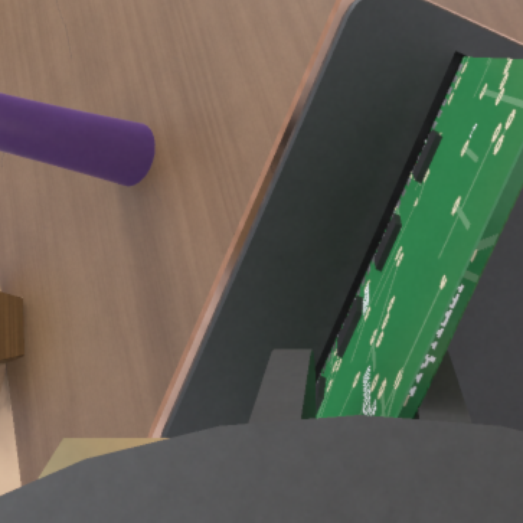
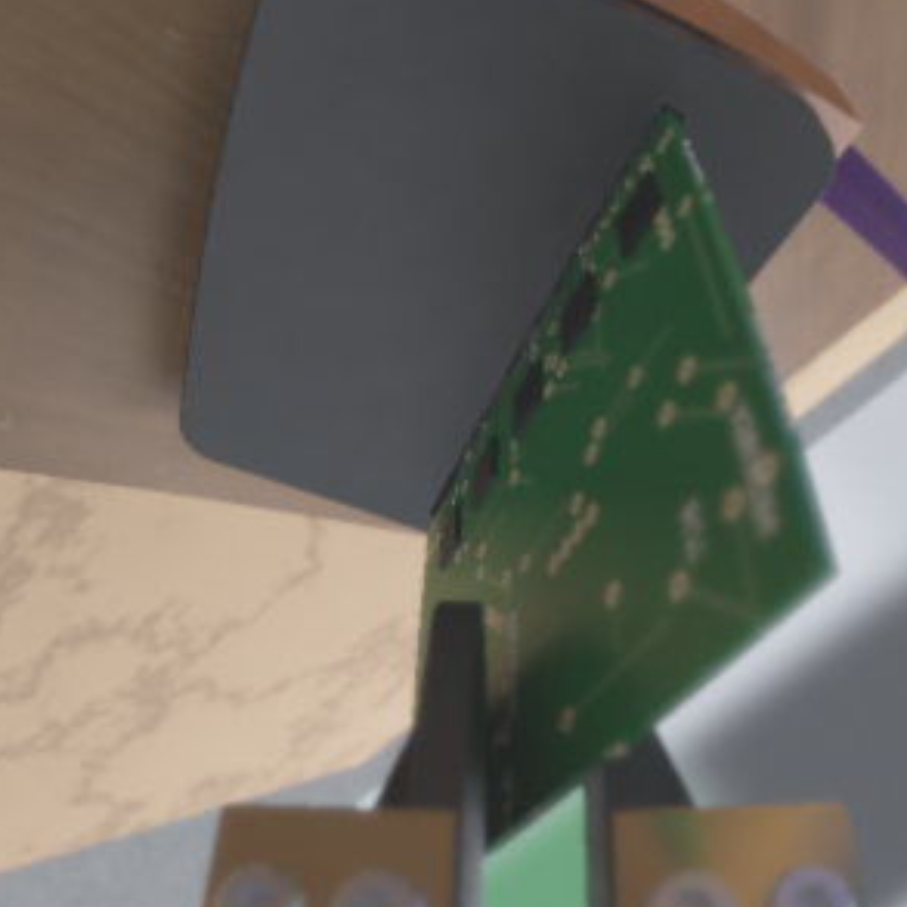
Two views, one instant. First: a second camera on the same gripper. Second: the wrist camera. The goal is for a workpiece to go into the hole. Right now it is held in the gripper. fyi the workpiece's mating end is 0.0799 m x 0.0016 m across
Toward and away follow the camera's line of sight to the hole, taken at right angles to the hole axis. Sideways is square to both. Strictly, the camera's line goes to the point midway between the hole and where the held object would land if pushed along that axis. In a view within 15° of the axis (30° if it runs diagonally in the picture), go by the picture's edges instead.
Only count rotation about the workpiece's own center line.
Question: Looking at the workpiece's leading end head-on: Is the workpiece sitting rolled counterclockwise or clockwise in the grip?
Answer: counterclockwise

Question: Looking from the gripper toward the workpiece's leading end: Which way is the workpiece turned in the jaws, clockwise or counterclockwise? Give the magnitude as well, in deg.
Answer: clockwise, 23.8 deg
